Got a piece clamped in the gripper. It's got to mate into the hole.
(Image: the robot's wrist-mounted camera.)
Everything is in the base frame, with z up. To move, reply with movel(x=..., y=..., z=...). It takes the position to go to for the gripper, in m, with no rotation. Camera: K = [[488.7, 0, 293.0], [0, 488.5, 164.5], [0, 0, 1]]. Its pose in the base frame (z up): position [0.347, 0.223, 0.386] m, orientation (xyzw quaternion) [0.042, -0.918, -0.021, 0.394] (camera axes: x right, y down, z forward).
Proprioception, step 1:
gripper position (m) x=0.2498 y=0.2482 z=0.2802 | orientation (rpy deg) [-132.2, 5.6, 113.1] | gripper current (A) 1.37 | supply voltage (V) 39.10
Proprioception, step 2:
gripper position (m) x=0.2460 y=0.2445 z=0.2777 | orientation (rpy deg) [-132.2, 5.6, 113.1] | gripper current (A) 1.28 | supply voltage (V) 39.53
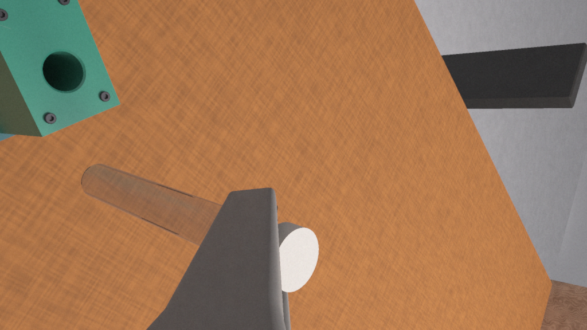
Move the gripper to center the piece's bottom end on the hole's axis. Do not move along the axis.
movel(x=0.2631, y=0.2017, z=0.2777)

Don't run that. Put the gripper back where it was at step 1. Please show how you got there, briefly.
Now at x=0.2460 y=0.2445 z=0.2777
Move by x=0.0038 y=0.0037 z=0.0025
x: 0.2460 + 0.0038 = 0.2498
y: 0.2445 + 0.0037 = 0.2482
z: 0.2777 + 0.0025 = 0.2802
=> movel(x=0.2498, y=0.2482, z=0.2802)
